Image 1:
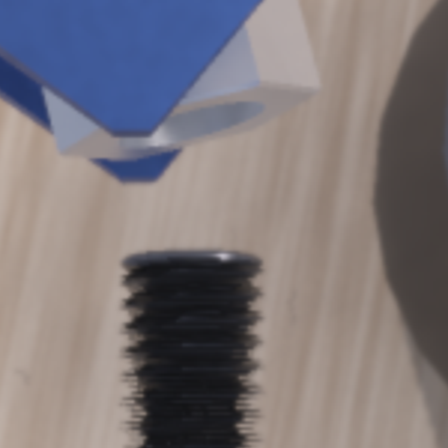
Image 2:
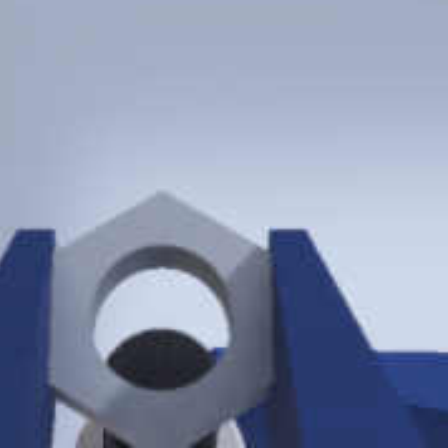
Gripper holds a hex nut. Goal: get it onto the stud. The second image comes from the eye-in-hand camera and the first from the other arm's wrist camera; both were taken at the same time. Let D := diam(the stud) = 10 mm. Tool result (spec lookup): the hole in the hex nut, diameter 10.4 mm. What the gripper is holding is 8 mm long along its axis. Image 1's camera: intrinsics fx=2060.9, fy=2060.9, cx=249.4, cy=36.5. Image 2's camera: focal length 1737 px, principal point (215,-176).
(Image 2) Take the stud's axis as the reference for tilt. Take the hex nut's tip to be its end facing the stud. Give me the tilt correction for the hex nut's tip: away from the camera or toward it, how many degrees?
Toward the camera, 14°
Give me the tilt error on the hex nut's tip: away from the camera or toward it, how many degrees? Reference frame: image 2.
Away from the camera, 14°
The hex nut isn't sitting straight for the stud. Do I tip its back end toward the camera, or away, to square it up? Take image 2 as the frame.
Away
